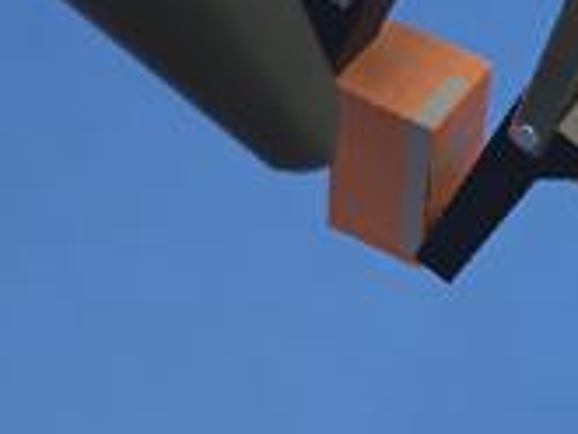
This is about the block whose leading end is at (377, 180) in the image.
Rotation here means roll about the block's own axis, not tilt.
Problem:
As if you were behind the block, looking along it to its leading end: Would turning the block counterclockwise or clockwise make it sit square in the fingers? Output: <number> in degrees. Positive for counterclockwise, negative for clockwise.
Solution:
18.5
